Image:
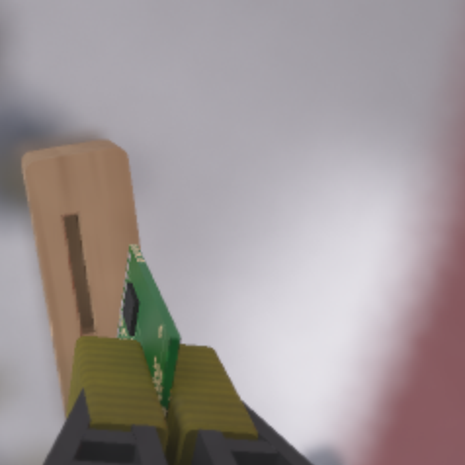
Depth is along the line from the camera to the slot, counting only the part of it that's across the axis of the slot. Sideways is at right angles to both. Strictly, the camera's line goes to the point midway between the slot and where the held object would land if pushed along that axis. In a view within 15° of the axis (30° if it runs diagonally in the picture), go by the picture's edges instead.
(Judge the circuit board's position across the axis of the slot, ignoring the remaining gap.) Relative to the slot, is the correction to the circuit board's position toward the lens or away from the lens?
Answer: Away from the lens

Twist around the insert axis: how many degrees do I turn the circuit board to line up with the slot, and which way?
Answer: 15°, counterclockwise

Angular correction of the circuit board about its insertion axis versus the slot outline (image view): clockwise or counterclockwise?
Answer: counterclockwise

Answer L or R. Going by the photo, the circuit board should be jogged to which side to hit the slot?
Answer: L

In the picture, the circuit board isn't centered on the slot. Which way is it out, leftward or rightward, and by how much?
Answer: Rightward, 4.6 mm

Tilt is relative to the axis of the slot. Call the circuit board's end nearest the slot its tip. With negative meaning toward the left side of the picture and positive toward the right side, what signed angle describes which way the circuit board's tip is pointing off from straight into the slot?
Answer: +4°

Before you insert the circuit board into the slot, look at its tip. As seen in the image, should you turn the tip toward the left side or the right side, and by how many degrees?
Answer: The left side, 4 degrees

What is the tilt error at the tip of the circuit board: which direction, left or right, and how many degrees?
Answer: Right, 4°
